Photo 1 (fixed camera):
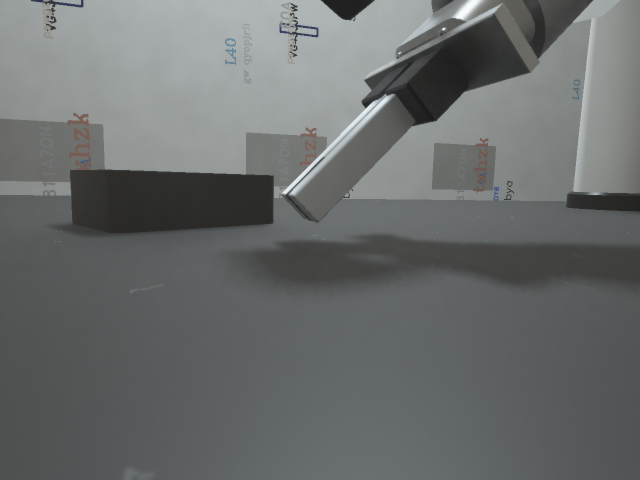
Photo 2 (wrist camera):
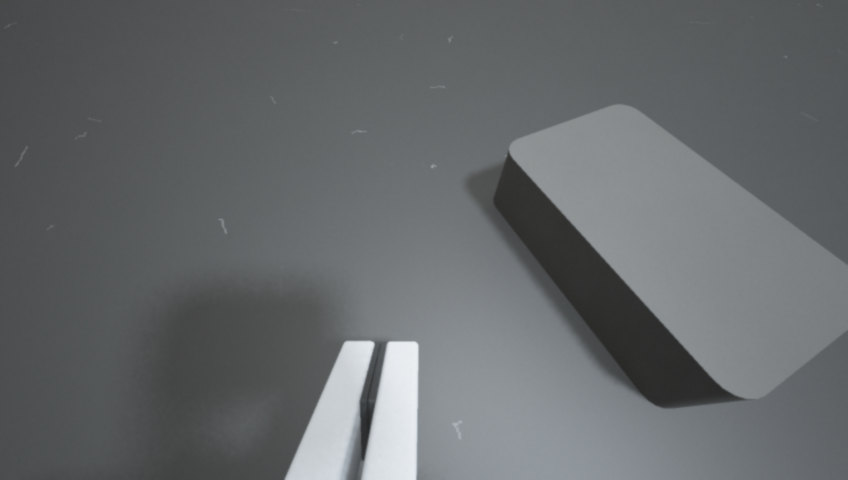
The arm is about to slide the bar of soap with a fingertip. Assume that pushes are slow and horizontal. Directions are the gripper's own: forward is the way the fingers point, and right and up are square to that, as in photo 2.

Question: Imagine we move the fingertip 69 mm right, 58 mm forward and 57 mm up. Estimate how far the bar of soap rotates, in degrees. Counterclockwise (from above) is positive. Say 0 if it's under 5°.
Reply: -38

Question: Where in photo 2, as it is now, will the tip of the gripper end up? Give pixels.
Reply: (565, 156)
